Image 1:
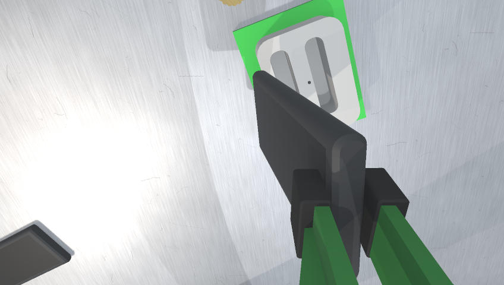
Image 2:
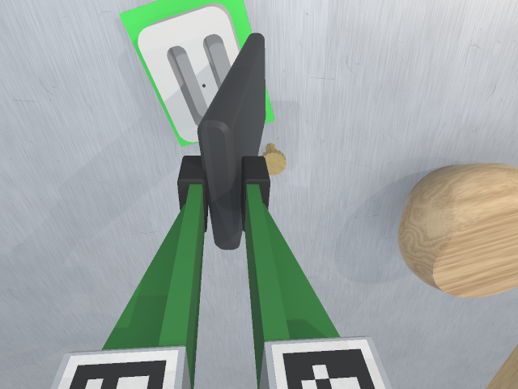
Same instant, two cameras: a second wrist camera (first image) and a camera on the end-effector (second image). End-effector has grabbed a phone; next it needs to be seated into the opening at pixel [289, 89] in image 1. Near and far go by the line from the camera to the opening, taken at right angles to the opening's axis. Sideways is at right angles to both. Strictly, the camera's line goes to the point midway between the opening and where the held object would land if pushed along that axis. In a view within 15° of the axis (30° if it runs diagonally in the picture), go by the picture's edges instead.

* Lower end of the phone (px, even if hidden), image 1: (263, 111)
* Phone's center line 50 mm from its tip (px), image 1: (288, 143)
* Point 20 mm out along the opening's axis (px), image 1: (294, 98)
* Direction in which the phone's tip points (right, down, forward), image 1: [-0.18, -0.37, 0.91]
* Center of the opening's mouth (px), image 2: (224, 79)
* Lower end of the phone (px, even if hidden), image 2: (257, 80)
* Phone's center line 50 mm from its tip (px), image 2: (244, 120)
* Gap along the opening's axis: 23 mm
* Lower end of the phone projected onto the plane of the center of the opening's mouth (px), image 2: (256, 69)
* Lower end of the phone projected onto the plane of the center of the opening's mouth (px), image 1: (260, 100)
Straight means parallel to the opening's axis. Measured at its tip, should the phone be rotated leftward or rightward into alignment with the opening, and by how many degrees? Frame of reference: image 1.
Rightward, 9°
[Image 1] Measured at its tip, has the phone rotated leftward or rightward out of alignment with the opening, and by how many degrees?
Leftward, 9°
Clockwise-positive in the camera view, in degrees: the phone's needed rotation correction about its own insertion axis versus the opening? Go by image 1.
-14°
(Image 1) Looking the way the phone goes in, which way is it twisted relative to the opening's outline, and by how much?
Clockwise, 14°
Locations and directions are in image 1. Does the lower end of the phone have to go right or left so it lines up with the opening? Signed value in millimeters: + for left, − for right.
-20
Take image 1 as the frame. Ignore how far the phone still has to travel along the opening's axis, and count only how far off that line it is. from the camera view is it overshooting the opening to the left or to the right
to the left
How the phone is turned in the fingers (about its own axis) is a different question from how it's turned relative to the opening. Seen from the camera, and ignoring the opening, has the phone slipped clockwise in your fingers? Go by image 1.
No
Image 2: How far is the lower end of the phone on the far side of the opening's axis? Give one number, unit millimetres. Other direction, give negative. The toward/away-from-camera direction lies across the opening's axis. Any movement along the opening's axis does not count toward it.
-6
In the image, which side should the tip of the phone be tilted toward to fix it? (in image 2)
Left
